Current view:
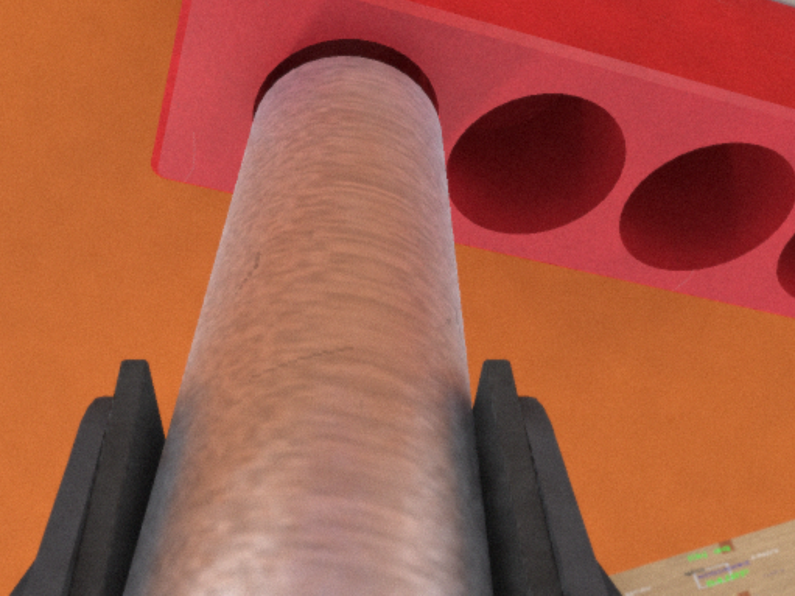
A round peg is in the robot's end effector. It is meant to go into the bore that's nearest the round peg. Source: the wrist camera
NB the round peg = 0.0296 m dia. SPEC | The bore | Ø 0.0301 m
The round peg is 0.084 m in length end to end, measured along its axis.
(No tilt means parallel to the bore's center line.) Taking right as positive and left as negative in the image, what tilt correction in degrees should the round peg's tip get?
-4°
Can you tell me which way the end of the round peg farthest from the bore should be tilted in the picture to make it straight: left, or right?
Right
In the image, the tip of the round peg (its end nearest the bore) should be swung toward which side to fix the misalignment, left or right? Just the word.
left
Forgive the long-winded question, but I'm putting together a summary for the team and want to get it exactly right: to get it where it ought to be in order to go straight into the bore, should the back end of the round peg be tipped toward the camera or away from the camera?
Away
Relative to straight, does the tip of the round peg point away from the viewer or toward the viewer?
away
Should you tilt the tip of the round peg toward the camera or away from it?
toward
